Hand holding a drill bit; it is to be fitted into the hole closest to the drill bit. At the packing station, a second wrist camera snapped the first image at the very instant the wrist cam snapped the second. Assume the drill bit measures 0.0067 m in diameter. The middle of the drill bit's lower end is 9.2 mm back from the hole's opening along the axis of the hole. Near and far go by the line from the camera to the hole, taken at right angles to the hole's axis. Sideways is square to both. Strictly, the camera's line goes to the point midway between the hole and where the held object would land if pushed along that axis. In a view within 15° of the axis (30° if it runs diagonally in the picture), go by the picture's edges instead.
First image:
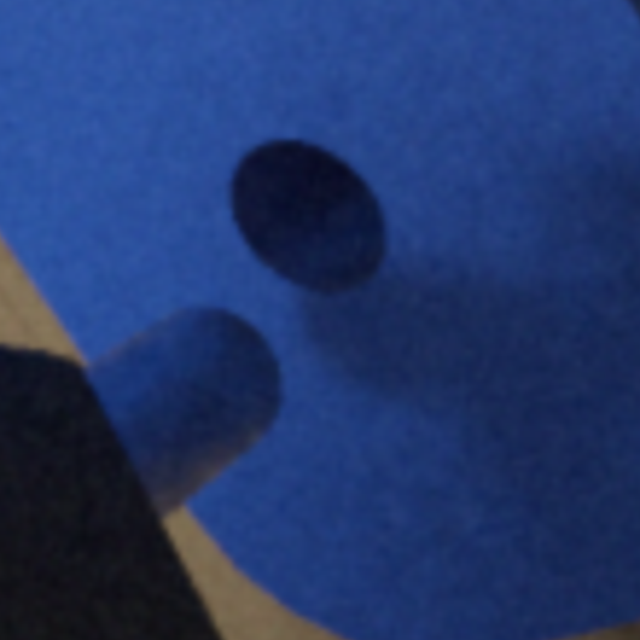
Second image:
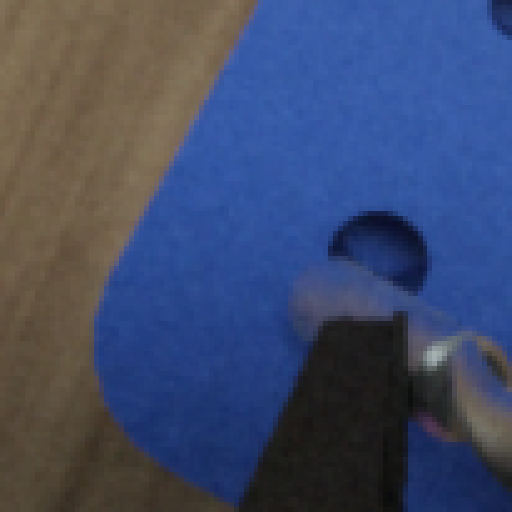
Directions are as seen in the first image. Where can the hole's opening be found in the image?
[306, 216]
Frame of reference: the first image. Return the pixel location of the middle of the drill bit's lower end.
[213, 376]
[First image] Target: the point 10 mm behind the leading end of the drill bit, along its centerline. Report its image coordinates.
[133, 434]
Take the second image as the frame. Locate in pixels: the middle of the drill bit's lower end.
[330, 301]
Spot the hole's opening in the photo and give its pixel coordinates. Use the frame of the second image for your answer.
[378, 261]
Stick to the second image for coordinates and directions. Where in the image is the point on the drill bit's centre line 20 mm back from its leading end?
[422, 361]
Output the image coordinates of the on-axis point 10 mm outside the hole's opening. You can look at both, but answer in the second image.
[370, 286]
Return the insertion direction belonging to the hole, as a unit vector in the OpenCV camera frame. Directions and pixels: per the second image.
[-0.01, -0.21, 0.98]
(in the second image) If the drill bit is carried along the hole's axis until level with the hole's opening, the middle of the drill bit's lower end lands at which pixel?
[339, 276]
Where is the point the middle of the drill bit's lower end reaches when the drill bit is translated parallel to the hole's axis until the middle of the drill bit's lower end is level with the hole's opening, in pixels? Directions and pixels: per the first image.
[307, 276]
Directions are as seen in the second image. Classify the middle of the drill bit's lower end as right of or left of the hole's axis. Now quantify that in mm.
3.0 mm left
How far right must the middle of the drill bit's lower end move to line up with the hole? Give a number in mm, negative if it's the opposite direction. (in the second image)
3.0
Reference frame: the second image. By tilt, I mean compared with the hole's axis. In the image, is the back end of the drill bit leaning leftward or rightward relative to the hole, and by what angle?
Rightward, 22°
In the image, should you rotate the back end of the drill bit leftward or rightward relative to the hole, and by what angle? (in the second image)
Leftward, 22°
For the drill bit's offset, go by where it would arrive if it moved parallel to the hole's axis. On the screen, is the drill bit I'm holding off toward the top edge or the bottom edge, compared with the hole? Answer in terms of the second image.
bottom
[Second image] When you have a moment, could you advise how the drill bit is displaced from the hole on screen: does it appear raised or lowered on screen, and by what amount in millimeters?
Lowered, 1.2 mm
